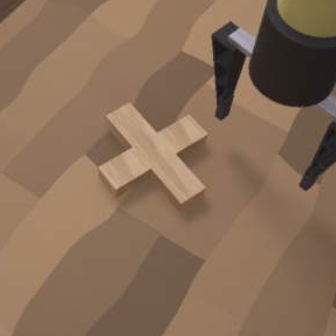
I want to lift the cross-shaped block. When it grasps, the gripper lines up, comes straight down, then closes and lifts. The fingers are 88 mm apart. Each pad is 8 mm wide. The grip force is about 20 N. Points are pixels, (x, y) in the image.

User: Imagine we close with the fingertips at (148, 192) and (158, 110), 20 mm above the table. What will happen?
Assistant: The fingers miss it, and close on air.
